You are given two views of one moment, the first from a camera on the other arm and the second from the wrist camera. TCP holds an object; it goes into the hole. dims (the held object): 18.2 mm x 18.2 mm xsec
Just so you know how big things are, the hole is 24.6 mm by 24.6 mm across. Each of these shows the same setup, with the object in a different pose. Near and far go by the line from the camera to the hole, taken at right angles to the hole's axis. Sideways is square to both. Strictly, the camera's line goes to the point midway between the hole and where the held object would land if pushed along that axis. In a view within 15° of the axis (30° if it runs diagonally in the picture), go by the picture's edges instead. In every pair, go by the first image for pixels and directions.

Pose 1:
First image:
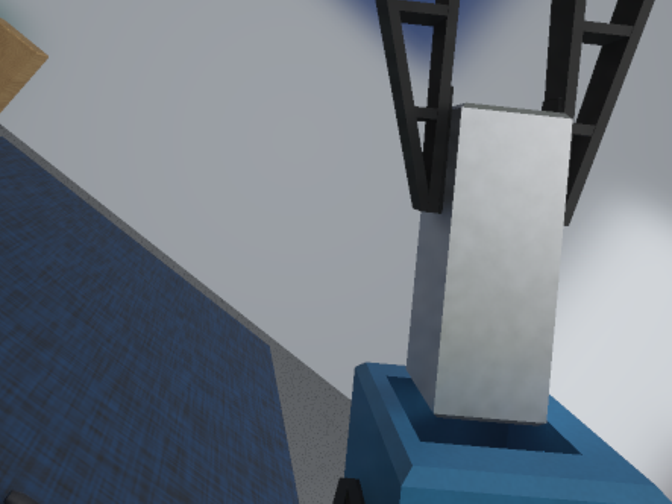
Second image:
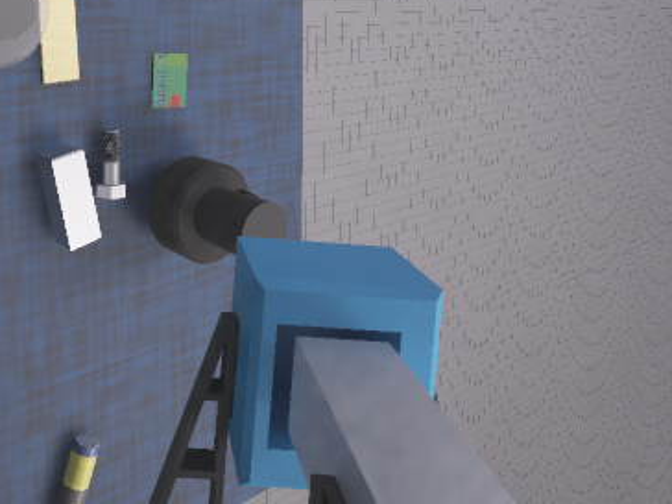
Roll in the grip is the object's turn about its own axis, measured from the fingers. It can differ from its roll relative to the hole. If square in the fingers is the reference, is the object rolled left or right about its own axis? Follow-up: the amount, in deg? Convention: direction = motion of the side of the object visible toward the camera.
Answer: 0°
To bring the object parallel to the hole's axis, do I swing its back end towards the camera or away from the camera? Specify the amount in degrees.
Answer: 0°
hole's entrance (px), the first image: [472, 410]

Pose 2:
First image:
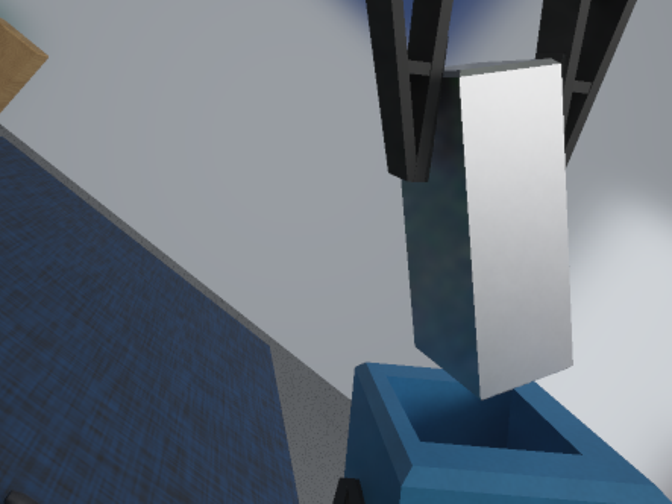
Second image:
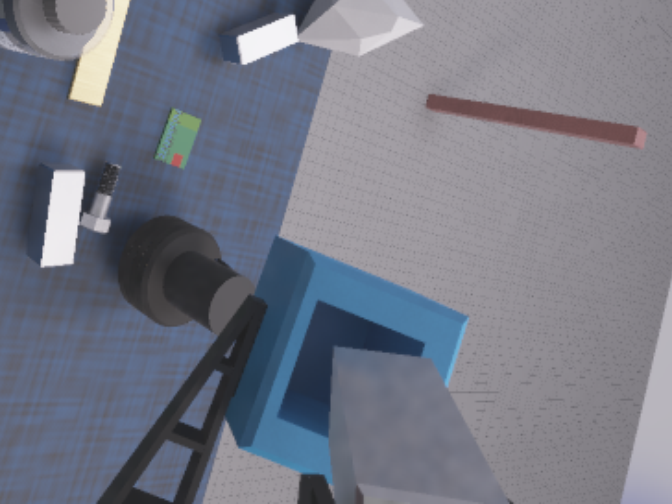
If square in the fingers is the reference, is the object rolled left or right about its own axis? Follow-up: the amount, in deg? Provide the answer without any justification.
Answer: right, 1°
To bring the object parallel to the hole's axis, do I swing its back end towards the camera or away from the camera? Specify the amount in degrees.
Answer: away, 14°
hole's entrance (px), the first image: [472, 410]

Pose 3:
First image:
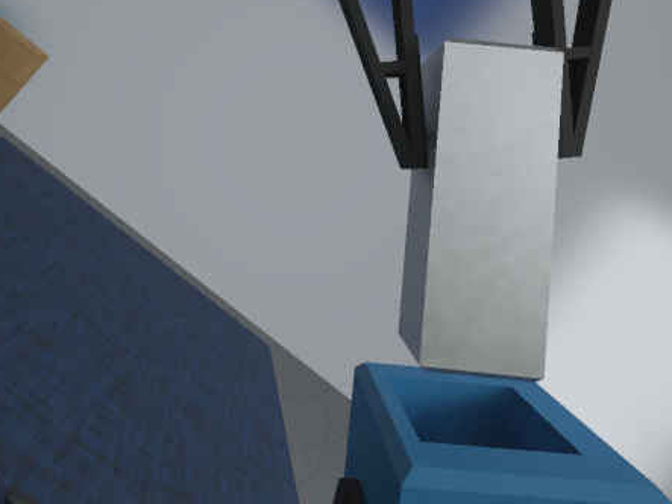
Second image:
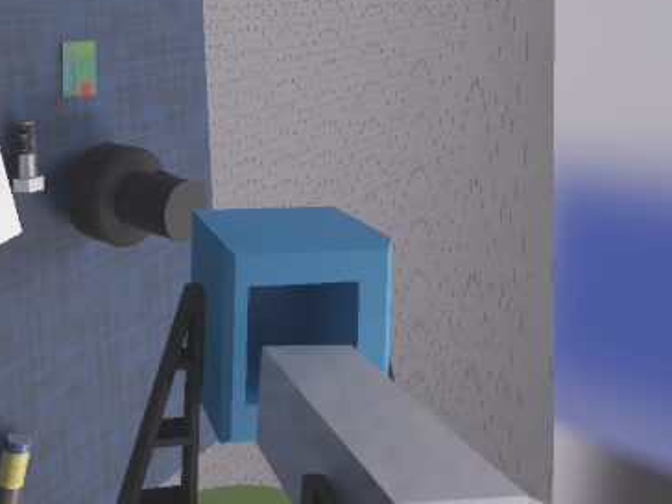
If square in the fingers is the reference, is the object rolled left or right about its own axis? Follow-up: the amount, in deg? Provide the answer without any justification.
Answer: 0°
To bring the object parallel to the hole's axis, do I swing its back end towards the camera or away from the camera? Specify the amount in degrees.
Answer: towards, 2°
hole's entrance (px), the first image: [472, 410]

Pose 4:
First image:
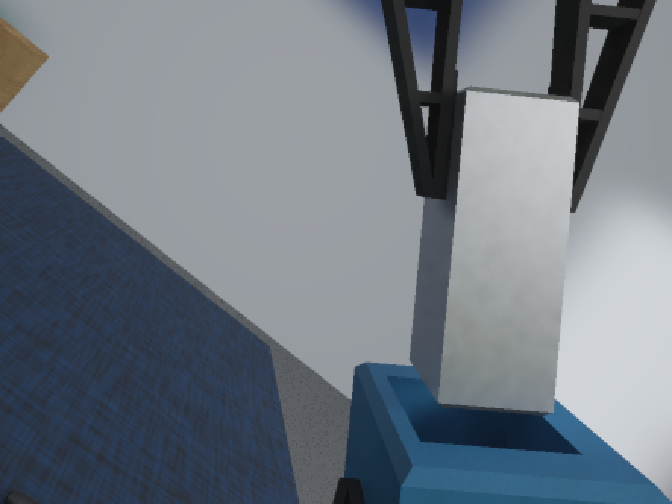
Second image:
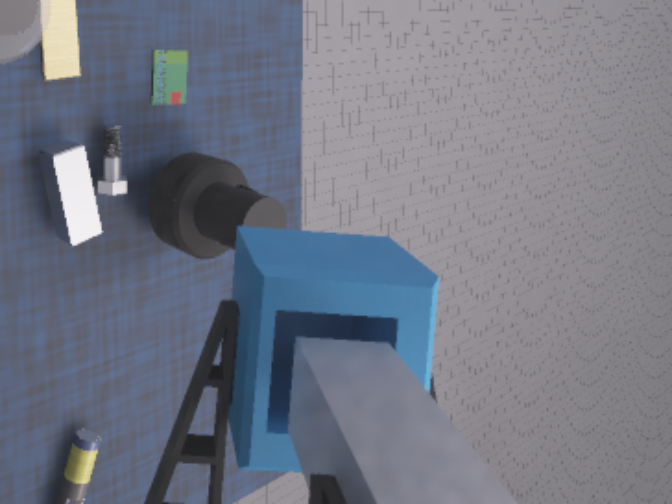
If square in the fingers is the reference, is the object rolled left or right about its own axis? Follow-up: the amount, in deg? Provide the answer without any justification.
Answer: 0°
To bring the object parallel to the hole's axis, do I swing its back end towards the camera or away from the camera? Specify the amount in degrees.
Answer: 0°
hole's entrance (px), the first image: [472, 410]
